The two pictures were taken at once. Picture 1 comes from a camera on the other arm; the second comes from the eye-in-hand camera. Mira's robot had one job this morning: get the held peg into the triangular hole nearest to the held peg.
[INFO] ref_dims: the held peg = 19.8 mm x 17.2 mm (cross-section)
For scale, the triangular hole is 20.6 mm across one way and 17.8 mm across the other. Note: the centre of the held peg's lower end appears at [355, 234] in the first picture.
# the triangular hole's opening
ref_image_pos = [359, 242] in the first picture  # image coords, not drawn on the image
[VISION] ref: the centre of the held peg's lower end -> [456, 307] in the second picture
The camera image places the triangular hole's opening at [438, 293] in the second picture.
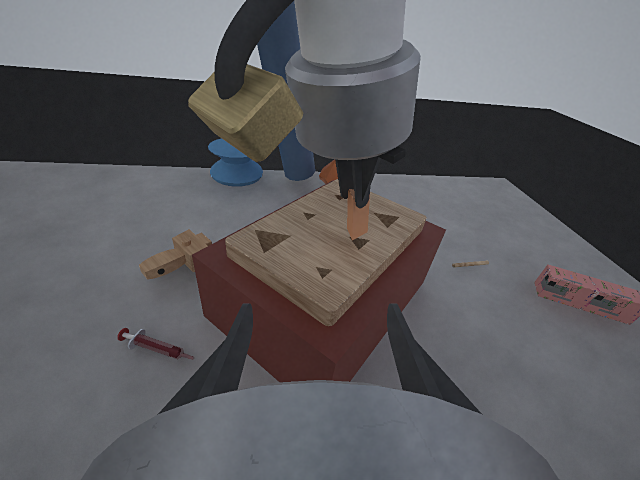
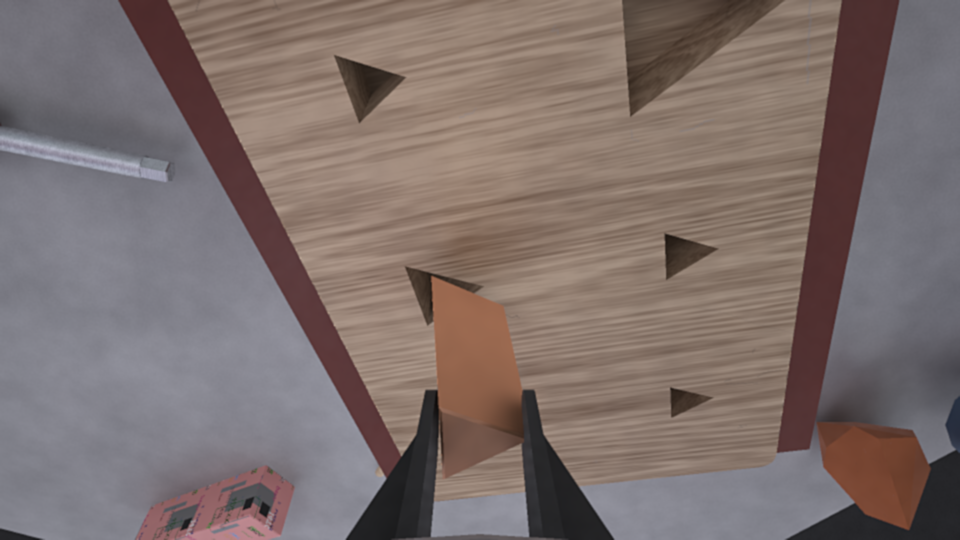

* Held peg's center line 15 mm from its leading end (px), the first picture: [356, 220]
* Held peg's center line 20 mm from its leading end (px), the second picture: [462, 362]
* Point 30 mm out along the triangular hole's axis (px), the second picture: [428, 384]
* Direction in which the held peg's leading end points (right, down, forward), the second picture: [-0.10, -0.54, 0.83]
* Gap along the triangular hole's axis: 6.9 mm
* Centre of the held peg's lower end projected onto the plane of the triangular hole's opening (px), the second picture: [458, 289]
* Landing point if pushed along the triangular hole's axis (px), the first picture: [354, 239]
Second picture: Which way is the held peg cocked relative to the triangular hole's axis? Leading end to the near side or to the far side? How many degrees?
Far side, 6°
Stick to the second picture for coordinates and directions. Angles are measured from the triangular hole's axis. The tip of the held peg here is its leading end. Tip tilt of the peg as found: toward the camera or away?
As found, the tip is tilted 6° away from the camera.
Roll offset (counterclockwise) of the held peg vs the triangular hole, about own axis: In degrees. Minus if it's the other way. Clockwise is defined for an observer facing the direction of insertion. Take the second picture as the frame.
-13
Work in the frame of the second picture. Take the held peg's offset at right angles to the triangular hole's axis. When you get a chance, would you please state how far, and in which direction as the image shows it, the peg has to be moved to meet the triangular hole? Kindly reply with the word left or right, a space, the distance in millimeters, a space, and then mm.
left 4.7 mm
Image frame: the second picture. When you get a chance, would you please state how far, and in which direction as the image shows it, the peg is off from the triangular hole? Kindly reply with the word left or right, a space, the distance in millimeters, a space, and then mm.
right 4.7 mm
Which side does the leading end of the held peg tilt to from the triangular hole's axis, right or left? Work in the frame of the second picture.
Left
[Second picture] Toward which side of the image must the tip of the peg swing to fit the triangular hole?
Right
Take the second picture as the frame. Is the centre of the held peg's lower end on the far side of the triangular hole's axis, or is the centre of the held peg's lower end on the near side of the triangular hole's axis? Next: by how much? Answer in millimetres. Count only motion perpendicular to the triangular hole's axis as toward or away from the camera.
Near side, 2.0 mm
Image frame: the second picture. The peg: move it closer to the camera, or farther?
Farther
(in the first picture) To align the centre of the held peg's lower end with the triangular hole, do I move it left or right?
Right
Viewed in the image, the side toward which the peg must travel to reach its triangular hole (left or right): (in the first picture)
Right
